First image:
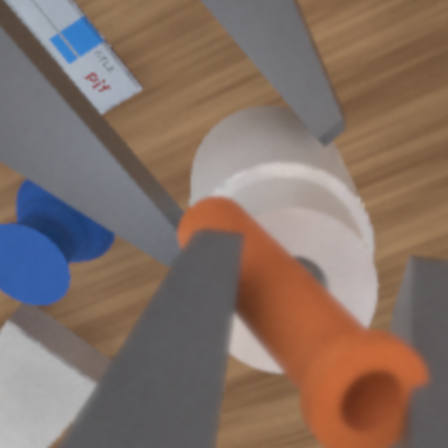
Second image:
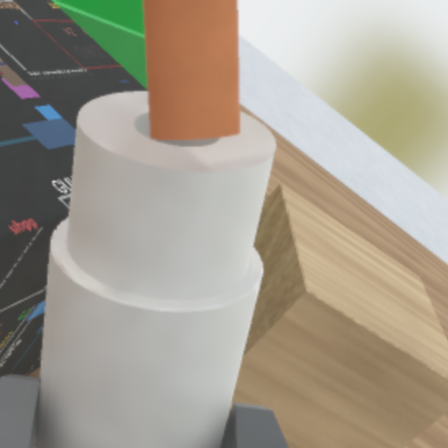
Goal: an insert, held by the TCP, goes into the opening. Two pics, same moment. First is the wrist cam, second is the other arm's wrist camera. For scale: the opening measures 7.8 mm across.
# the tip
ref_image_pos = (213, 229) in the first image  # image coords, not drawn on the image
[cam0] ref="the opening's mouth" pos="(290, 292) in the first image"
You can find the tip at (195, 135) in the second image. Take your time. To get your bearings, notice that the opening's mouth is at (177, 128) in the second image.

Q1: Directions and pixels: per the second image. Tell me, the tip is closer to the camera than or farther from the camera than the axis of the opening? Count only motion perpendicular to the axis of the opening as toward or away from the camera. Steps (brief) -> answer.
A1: The second image: tip at (195, 135), opening at (177, 128)
The first image: tip at (213, 229), opening at (290, 292)
Let g be the gap along the axis, d the offset away from the second image's camera, and s the offset to the right in the second image
s ≈ 1.5 mm
In the second image it looks -0.3 mm out along the axis: 0.93 g + 0.36 d = -0.3
In the first image it looks -7.2 mm out along the axis: 0.35 g + 0.85 d + 0.4 s = -7.2
Solving: g = 3.8 mm, d = -10.8 mm
=> Closer
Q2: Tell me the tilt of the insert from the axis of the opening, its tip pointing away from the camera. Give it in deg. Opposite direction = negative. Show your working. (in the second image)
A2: If it were straight, the insert would be seen about 69° from end-on
It's seen about 85° from end-on
Its back end leans 85 - 69 = 16° farther from the camera, so its tip points closer to the camera
=> -16
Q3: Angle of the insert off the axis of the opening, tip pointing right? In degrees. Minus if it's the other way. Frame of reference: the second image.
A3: 12
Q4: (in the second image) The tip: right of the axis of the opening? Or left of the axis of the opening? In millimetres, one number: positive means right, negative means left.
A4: 1.5
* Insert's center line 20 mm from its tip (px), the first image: (298, 322)
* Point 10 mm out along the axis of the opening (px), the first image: (298, 330)
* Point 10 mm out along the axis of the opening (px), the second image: (196, 9)
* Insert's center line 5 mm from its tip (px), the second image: (192, 64)
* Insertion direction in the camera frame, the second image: [-0.13, 0.79, 0.60]
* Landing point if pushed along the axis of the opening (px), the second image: (186, 182)
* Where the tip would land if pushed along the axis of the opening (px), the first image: (212, 217)
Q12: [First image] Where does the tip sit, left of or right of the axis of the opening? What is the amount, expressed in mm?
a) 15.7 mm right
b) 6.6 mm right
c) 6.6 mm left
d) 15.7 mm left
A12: c
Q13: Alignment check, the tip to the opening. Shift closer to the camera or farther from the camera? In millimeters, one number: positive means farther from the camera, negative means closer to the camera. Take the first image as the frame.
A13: 8.6
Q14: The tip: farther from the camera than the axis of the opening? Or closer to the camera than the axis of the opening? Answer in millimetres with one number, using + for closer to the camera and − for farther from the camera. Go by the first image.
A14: 8.6
